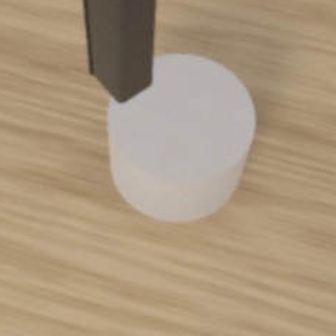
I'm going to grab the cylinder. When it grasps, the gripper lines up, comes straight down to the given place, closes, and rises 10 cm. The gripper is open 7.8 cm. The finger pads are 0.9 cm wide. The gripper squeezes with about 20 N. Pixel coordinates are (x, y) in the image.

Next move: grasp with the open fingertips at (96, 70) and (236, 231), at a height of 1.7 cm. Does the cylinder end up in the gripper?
Yes
